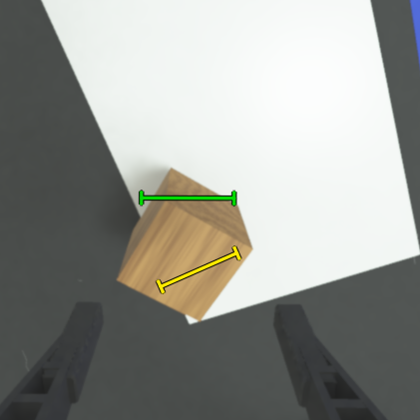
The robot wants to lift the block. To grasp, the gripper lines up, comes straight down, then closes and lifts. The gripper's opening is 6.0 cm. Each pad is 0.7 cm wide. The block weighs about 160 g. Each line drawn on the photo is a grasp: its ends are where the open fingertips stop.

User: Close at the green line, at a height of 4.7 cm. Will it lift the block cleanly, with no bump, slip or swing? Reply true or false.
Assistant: false
